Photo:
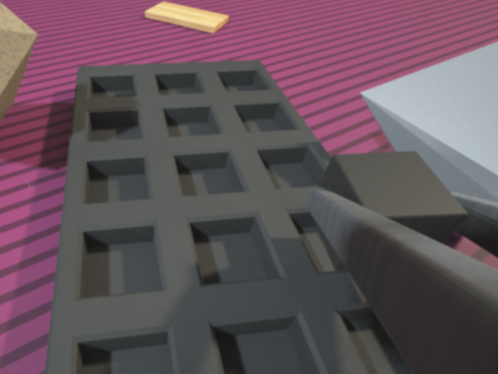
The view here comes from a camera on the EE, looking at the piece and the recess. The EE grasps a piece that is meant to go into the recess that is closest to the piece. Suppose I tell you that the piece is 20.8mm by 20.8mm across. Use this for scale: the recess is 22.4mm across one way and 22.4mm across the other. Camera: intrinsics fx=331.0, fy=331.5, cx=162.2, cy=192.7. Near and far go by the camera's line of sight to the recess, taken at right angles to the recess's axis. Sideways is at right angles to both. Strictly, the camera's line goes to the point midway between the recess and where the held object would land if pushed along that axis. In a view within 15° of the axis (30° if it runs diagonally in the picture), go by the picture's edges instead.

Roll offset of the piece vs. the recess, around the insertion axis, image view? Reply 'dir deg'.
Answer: cw 6.1
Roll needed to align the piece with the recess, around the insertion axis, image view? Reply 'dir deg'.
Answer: ccw 6.1
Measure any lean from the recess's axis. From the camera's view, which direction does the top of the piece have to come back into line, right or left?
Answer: Right
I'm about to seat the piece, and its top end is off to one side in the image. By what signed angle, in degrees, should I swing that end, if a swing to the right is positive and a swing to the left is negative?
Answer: 1.7°
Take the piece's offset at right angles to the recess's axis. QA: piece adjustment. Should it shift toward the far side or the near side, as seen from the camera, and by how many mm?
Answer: Far side, 6 mm
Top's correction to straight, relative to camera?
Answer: 3.0° away from the camera.
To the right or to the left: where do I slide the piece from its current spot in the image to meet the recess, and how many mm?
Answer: To the left, 4 mm
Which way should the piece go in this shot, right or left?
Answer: It should go left.
